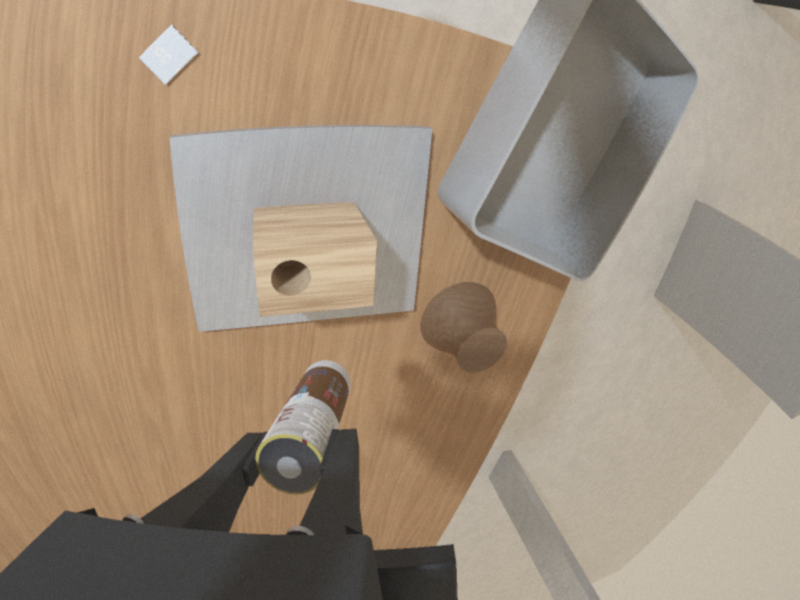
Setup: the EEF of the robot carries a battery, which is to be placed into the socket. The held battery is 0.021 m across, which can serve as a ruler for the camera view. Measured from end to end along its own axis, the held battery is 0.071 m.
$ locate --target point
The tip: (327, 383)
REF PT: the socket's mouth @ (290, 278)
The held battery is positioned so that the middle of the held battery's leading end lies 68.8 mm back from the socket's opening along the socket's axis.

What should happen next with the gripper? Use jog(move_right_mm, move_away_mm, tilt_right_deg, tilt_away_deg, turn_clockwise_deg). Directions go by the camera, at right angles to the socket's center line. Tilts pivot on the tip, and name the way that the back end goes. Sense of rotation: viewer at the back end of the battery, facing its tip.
jog(-7.1, -16.1, 14, 25, 0)
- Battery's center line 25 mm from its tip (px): (316, 405)
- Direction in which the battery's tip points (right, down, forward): [0.00, -0.17, 0.99]
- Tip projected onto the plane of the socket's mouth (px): (308, 300)
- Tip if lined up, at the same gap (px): (304, 358)
